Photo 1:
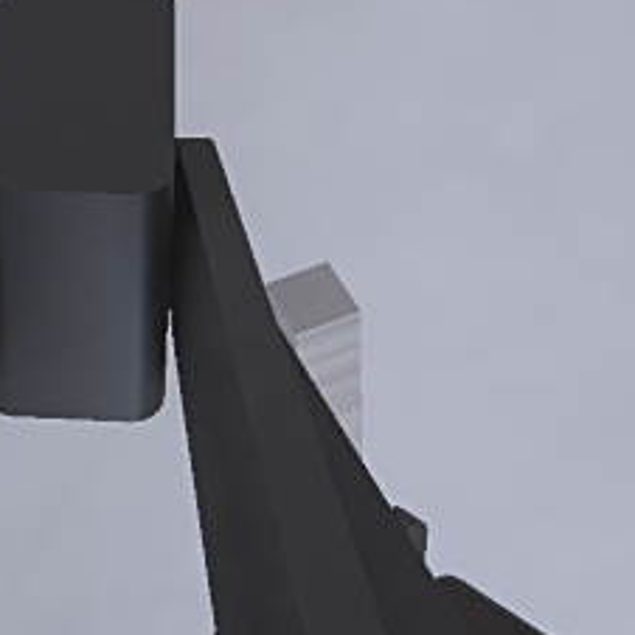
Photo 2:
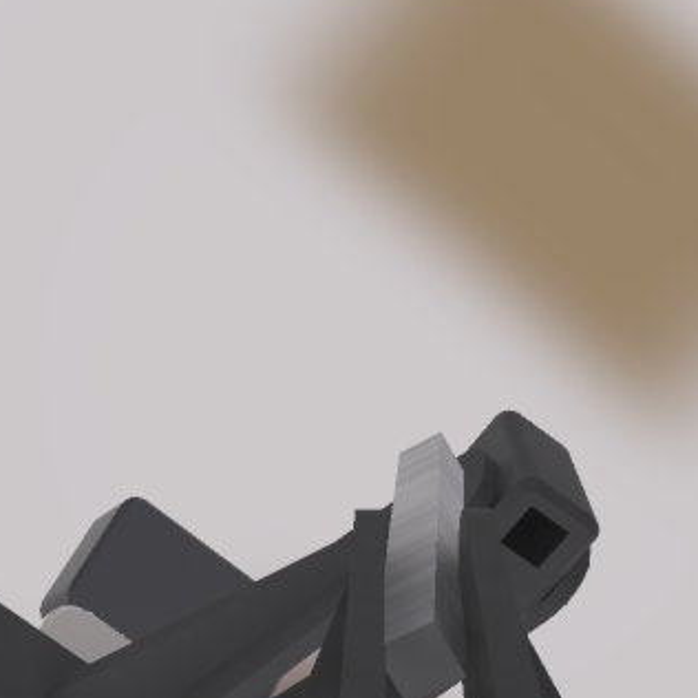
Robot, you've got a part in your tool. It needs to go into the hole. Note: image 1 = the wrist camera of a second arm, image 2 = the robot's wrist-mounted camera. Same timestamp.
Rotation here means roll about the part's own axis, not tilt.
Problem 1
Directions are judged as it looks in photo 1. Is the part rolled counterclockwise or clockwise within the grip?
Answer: Clockwise
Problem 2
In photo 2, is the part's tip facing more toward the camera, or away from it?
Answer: Away
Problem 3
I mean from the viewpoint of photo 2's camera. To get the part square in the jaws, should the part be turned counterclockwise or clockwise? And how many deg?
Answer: Clockwise, 29.5°
